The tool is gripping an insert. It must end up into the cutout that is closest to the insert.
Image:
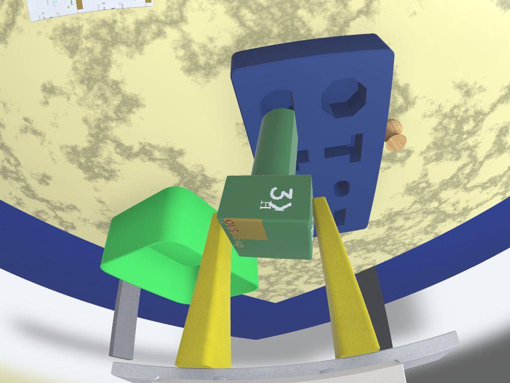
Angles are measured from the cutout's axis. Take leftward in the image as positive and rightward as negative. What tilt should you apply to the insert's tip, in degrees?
11°

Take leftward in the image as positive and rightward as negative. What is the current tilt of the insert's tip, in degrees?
-11°
